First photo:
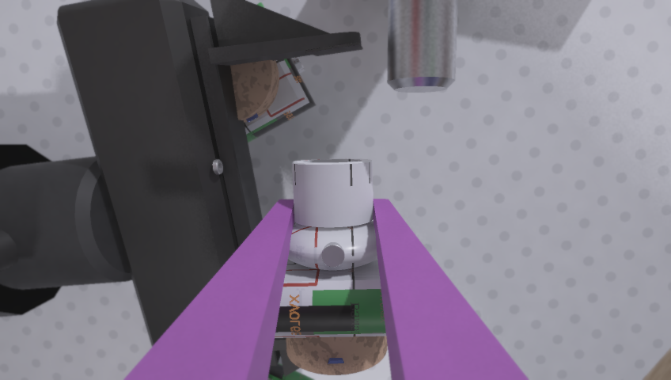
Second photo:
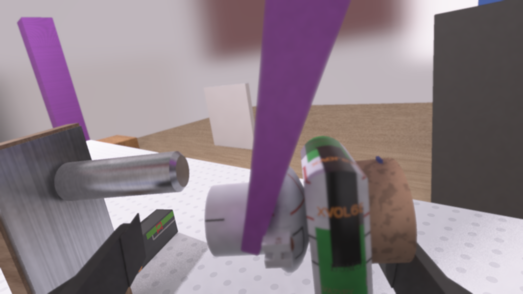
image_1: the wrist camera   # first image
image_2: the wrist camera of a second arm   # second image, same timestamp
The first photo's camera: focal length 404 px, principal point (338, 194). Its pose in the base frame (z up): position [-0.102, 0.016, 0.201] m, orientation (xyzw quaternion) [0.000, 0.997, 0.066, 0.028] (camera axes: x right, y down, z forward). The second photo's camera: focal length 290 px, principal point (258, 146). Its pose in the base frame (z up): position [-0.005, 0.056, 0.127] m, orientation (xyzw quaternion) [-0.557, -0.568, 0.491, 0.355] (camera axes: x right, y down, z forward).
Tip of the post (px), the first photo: (420, 89)
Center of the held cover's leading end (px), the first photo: (332, 160)
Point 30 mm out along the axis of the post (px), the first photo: (417, 199)
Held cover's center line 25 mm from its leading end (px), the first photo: (334, 240)
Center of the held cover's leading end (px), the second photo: (215, 219)
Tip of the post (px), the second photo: (183, 171)
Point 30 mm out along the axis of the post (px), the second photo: (250, 164)
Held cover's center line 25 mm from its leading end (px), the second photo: (286, 215)
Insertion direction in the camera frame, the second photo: [-0.98, 0.10, 0.16]
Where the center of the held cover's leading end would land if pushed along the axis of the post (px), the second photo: (163, 223)
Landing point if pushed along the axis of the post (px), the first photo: (332, 94)
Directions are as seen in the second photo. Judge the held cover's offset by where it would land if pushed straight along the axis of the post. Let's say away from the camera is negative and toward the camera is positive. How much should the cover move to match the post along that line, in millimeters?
-18 mm
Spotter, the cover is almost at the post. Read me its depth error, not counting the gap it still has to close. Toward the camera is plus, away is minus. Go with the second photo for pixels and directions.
+18 mm
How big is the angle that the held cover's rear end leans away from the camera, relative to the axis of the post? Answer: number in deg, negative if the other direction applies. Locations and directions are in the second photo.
1.2
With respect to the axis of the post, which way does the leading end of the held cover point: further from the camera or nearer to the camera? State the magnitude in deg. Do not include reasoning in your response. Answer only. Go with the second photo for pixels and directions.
1.2 degrees nearer
